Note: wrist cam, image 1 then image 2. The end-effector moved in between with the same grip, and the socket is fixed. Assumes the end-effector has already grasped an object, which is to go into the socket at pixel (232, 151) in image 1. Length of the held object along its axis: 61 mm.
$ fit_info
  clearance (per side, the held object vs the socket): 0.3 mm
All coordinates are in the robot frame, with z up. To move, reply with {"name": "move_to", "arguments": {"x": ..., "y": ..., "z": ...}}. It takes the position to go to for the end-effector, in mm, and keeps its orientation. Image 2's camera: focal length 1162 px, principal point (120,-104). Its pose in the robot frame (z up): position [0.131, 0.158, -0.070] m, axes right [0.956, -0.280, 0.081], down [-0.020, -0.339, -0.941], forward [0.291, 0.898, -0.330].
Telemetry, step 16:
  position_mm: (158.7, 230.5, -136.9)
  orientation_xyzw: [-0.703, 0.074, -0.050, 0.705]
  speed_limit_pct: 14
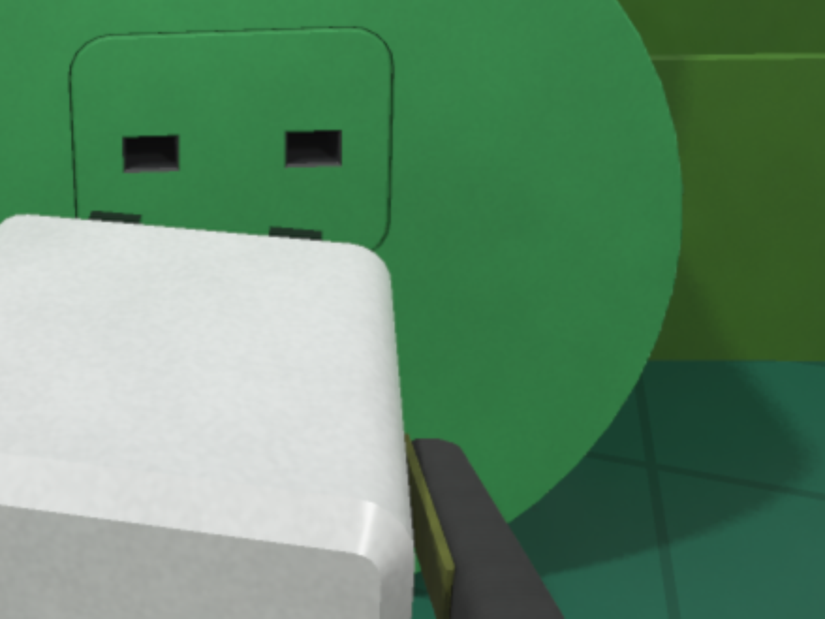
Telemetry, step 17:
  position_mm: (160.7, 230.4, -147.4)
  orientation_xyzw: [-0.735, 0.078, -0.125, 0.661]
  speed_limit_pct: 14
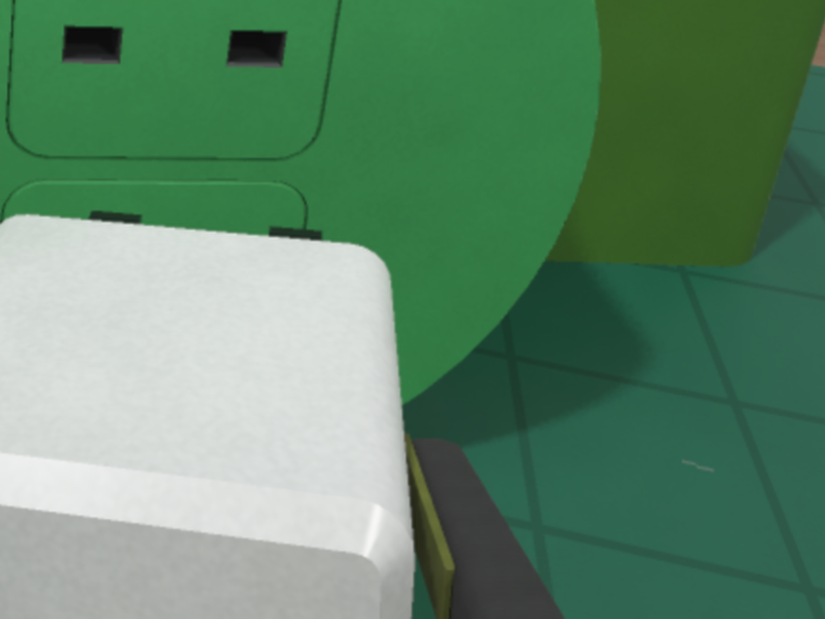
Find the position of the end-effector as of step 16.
(158.7, 230.5, -136.9)

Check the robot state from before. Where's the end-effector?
(160.7, 230.4, -147.4)

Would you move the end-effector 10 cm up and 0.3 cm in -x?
{"name": "move_to", "arguments": {"x": 157.7, "y": 230.4, "z": -47.4}}
